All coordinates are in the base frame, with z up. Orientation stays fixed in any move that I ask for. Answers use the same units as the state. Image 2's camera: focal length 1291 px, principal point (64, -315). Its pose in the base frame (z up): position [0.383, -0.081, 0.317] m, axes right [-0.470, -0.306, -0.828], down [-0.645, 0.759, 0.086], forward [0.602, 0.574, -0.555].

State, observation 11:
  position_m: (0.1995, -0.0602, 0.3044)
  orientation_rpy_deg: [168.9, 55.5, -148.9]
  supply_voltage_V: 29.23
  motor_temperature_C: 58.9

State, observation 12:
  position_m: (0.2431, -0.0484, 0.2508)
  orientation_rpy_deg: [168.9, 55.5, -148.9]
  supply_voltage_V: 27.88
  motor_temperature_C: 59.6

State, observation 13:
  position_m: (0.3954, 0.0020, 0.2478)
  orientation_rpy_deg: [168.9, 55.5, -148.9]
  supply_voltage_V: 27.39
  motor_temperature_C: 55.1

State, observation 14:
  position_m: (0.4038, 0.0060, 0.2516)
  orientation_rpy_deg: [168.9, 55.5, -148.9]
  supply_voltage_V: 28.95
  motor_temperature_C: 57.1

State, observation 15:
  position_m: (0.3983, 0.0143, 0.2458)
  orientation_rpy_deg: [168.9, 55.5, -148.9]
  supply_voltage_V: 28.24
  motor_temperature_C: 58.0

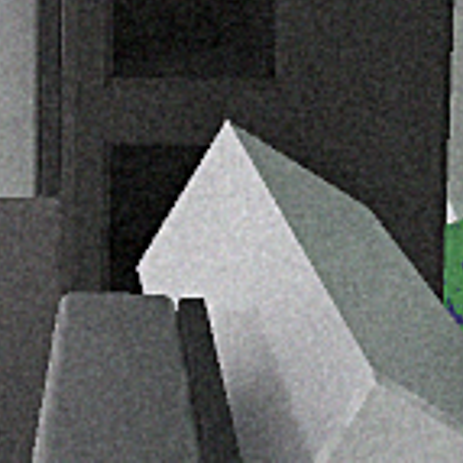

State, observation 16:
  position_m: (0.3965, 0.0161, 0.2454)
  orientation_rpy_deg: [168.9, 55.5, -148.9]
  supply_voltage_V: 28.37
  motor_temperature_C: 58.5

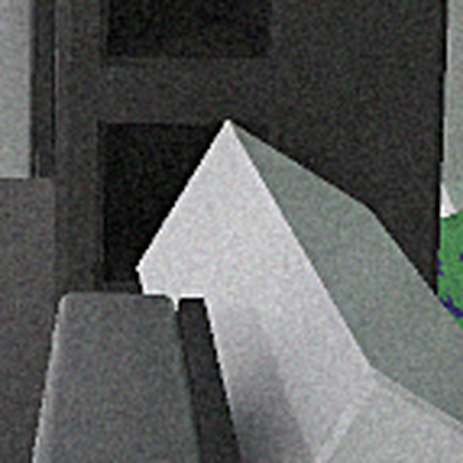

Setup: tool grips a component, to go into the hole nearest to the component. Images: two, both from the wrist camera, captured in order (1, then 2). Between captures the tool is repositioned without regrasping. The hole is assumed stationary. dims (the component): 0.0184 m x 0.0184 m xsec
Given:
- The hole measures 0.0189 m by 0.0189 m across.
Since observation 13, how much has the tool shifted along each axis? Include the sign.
(0.0011, 0.0141, -0.0024)
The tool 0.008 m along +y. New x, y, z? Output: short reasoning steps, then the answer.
Now at (0.3965, 0.0161, 0.2454)
Move by (0.0000, 0.0080, 0.0000)
x: 0.3965 + 0.0000 = 0.3965
y: 0.0161 + 0.0080 = 0.0241
z: 0.2454 + 0.0000 = 0.2454
So: (0.3965, 0.0241, 0.2454)
